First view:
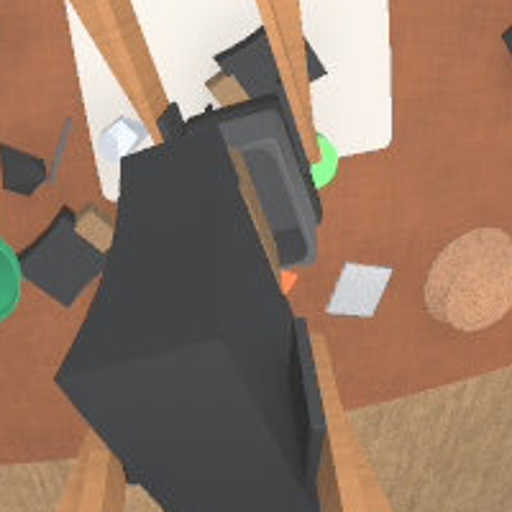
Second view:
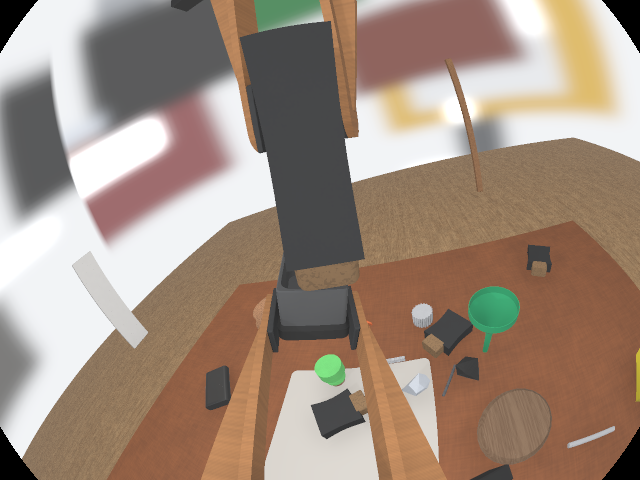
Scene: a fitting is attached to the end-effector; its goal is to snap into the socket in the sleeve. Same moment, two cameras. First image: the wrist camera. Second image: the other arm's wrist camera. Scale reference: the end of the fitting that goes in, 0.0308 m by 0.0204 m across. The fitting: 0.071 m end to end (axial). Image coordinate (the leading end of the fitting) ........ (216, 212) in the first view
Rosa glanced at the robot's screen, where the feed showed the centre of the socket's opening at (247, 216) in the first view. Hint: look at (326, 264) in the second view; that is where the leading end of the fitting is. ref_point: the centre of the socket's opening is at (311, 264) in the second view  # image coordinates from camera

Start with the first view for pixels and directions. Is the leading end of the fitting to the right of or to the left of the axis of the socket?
left

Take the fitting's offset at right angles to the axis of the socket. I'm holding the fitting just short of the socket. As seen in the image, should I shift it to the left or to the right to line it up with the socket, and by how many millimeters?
To the right, 7 mm

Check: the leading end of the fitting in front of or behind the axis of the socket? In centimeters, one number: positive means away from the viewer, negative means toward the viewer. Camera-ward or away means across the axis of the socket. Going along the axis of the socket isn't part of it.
-0.1

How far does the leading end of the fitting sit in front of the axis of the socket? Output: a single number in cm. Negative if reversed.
0.1

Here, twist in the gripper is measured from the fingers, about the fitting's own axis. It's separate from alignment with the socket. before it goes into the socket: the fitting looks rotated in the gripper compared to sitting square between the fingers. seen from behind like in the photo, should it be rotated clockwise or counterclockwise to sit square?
clockwise

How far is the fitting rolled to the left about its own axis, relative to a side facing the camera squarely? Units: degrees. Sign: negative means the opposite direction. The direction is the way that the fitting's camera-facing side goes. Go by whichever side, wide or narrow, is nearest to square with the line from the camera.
20.3

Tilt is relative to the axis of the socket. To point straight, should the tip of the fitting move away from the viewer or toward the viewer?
toward

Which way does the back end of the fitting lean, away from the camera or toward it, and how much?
Toward the camera, 4.3 degrees.
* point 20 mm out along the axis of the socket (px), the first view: (238, 271)
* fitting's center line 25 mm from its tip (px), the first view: (217, 279)
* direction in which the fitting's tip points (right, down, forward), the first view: [-0.06, -0.46, 0.89]
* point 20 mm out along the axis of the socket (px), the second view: (309, 215)
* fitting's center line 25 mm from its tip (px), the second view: (315, 200)
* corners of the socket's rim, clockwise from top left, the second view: (287, 247), (334, 246), (344, 287), (279, 289)
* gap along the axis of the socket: 0.2 cm
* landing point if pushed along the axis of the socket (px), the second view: (326, 269)
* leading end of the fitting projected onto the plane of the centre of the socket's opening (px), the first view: (217, 207)

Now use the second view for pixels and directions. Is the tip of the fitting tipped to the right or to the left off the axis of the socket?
right
